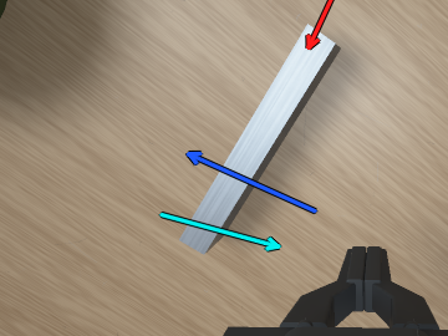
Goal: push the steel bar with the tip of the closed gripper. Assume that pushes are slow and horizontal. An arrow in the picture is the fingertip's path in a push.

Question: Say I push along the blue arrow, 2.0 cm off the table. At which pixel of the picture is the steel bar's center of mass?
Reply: (259, 144)

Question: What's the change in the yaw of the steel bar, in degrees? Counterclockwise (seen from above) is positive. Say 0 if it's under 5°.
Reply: -35
